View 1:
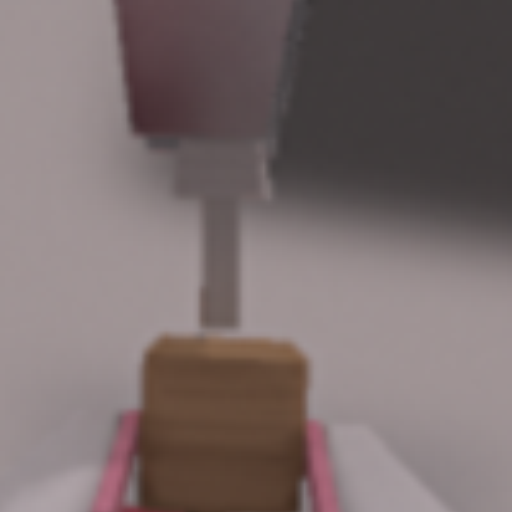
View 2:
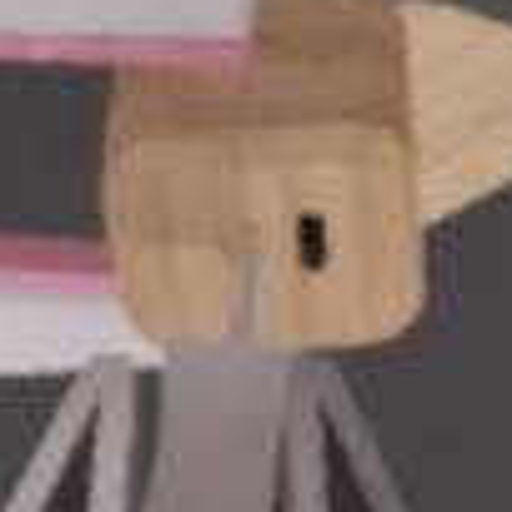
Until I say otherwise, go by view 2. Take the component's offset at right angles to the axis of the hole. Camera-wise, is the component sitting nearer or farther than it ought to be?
farther

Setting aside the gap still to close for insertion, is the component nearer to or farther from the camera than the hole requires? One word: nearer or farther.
farther

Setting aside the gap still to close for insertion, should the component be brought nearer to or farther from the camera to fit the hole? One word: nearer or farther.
nearer

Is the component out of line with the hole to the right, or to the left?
left

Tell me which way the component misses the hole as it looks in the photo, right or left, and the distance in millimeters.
Left, 4 millimeters

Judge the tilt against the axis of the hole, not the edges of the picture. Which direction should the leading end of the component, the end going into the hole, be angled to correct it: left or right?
left

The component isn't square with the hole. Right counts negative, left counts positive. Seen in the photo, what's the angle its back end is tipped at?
4.3°

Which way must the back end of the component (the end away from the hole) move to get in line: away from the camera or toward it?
Away from the camera

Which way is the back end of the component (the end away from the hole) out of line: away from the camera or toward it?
Toward it

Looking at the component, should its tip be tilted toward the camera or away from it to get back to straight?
toward
